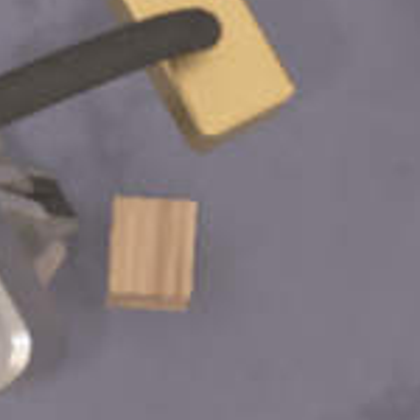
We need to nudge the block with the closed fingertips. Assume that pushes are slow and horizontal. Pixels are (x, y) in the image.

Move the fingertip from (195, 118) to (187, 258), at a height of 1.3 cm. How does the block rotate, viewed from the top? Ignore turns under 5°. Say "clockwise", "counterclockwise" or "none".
clockwise
